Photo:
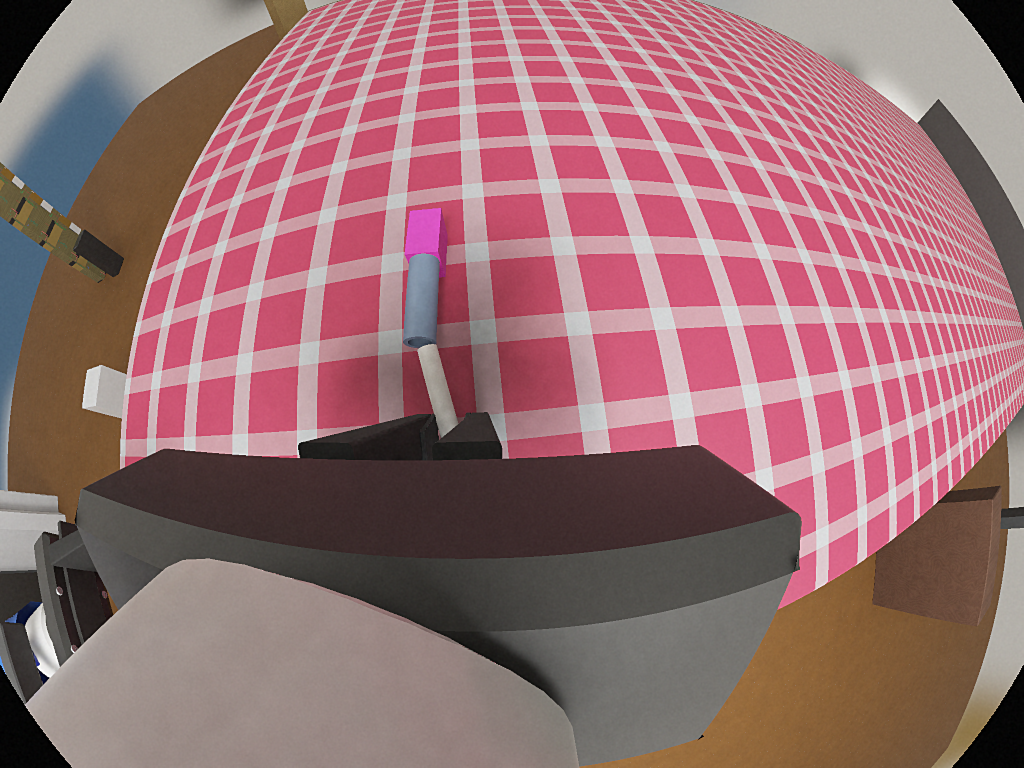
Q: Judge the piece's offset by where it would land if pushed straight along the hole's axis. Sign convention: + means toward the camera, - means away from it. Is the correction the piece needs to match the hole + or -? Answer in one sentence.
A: The correction is -.
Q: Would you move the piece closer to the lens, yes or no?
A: No
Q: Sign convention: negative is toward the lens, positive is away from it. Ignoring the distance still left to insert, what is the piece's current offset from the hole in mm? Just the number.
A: -1.8
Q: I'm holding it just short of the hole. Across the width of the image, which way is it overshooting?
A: To the right.
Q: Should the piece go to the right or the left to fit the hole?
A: It should go to the left.
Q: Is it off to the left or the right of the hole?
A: right
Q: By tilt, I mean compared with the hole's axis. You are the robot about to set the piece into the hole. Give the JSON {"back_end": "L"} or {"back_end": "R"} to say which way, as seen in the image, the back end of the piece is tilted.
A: {"back_end": "R"}
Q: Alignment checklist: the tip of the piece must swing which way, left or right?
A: right
